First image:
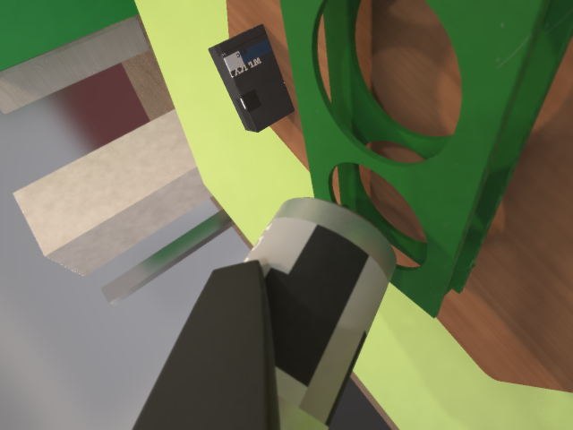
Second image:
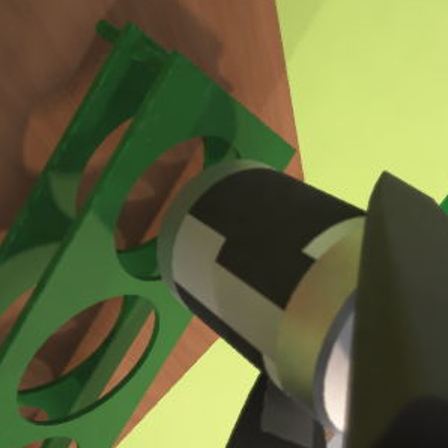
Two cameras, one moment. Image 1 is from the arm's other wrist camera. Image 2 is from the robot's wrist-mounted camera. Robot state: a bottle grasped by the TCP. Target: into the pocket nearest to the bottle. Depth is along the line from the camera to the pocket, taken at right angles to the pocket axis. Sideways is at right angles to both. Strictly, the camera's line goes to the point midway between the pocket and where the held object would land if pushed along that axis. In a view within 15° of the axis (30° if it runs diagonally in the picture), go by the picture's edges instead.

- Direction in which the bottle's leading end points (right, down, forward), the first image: [0.49, -0.76, 0.43]
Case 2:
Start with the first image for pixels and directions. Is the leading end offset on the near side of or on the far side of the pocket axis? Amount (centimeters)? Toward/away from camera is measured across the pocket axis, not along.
Far side, 0.36 cm
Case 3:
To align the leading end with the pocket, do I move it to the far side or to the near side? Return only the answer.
Near side
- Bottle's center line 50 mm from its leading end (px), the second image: [318, 294]
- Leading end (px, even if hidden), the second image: [231, 238]
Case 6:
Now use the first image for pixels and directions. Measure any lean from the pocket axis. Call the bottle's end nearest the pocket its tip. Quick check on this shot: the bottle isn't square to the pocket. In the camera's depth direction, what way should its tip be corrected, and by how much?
Toward the camera, 7°
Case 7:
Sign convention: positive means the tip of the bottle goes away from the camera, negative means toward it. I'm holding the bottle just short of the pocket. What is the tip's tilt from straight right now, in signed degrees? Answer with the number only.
7
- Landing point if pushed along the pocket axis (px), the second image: [195, 212]
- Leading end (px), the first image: [335, 236]
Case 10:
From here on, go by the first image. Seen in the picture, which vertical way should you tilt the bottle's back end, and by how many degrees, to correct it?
Up, 21°
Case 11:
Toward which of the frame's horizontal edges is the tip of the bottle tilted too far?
Toward the top edge
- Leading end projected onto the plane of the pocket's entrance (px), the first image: [364, 214]
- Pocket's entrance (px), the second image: [185, 212]
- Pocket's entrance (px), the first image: [371, 218]
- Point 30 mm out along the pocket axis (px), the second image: [246, 256]
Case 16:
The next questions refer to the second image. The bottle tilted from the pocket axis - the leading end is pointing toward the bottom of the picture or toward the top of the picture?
Down
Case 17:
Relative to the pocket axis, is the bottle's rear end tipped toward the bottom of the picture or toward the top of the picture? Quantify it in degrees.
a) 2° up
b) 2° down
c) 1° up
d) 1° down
a
